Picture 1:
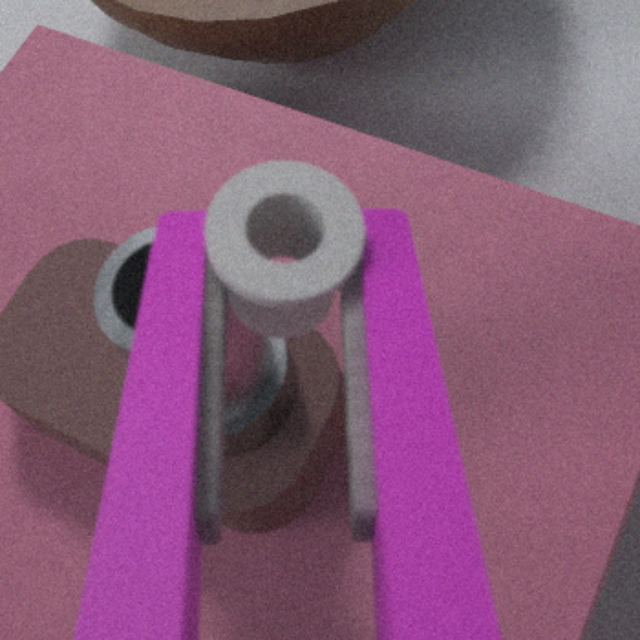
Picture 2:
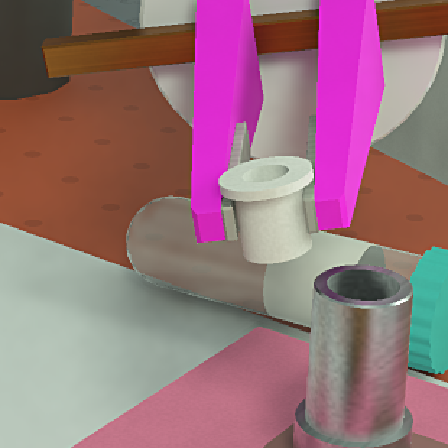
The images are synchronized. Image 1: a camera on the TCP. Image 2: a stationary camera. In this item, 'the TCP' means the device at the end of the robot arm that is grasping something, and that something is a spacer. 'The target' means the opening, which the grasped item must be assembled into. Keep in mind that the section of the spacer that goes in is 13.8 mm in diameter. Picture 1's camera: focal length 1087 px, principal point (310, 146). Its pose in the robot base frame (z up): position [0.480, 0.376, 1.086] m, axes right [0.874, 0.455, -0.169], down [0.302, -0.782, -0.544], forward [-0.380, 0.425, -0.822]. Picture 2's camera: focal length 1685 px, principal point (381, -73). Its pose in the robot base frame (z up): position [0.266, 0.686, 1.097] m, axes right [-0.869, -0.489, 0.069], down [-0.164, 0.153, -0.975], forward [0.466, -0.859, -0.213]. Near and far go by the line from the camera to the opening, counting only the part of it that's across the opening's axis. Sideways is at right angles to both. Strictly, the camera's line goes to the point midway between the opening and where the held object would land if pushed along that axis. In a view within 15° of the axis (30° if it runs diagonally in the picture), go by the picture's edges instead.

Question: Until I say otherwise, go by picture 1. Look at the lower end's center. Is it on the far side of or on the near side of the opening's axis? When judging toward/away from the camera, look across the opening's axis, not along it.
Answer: near side
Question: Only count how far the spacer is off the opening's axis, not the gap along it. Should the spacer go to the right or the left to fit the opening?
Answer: It should go to the left.
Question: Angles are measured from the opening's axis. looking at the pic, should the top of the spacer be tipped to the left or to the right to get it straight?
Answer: left
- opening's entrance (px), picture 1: (162, 285)
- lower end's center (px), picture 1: (281, 288)
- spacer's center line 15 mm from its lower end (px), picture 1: (284, 231)
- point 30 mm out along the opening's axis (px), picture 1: (87, 168)
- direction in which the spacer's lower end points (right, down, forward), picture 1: [-0.04, 0.55, 0.83]
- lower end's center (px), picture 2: (278, 249)
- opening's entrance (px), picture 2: (363, 284)
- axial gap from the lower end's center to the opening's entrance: 4 mm
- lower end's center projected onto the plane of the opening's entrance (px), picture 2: (276, 269)
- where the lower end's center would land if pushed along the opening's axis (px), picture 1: (288, 303)
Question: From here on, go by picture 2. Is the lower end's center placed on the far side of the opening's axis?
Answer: yes
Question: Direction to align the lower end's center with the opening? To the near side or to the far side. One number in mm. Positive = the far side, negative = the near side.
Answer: -5
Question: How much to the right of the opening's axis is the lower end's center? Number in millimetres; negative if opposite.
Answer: -17
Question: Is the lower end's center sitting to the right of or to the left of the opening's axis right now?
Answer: left
